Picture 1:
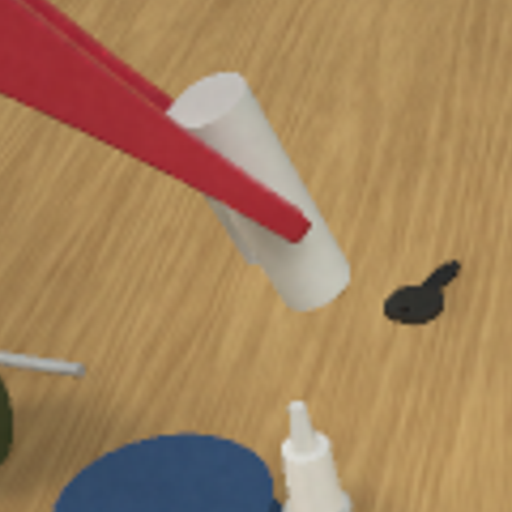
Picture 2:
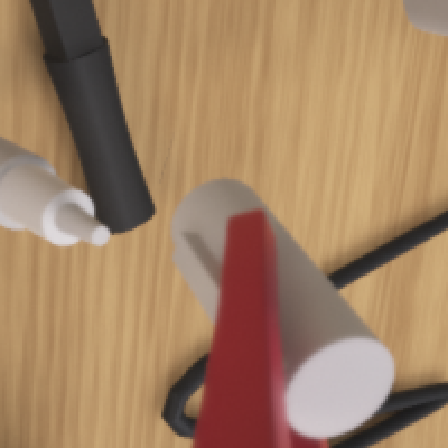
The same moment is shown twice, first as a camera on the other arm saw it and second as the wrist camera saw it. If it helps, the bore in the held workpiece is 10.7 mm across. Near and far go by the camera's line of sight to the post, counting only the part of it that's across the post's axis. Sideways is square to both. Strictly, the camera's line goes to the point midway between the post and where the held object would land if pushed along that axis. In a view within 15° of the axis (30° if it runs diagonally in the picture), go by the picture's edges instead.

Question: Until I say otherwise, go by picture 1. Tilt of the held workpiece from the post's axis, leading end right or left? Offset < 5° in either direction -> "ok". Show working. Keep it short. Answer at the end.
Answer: Leading end at (317, 284)
30 mm back along its center line: (232, 142)
If it were straight, that would be at (287, 116)
The difference has a component of 59.0 px left
At about 6.42 px/mm, that's 59.0 / 6.42 = 9.2 mm
Its back end leans asin(9.2 / 30) = 18° that way, so its leading end points right
Answer: Right
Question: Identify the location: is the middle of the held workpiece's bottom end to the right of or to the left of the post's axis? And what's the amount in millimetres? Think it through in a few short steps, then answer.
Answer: Leading end at (317, 284), post at (296, 405)
Gap along the axis ≈ 19.9 mm
Pushed straight on, it lands at (334, 380)
Its miss has a component of 41.3 px right
Scale that way ≈ 5.52 px/mm
Offset = 41.3 / 5.52 = 7.5 mm
Answer: Right, 7.5 mm
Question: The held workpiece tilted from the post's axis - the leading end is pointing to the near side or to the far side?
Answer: Far side
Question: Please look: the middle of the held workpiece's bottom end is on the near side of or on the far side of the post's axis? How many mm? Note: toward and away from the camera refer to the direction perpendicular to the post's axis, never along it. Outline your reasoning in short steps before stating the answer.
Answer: Picture 1: leading end at (317, 284), post at (296, 405)
Picture 2: leading end at (216, 220), post at (100, 236)
Let g be the gap along the axis, d the offset away from picture 1's camera, and s the offset to the right in picture 1
s ≈ 7.5 mm
In picture 1 it looks 19.7 mm out along the axis: 0.82 g + 0.57 d - 0.01 s = 19.7
In picture 2 it looks 12.3 mm out along the axis: 0.61 g - 0.6 d + 0.52 s = 12.3
Solving: g = 19.8 mm, d = 6.2 mm
Answer: Far side, 6.2 mm
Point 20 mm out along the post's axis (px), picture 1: (277, 309)
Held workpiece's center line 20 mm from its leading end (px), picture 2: (274, 299)
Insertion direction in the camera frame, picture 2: [-0.65, -0.29, 0.70]
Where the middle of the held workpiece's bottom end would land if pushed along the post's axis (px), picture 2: (135, 181)
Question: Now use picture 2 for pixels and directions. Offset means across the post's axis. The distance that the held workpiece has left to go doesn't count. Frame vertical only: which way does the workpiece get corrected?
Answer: Toward the bottom
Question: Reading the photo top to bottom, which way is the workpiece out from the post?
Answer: Toward the top
